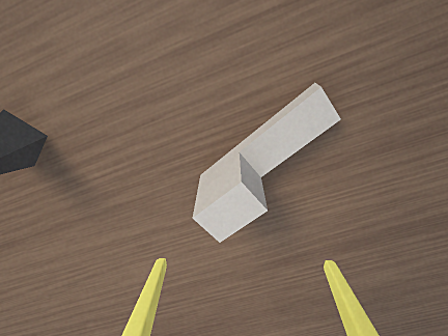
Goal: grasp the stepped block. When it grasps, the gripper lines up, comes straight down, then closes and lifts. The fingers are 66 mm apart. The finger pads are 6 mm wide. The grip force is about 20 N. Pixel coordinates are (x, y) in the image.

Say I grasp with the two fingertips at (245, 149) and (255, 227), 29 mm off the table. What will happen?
It slips out as the fingers close.
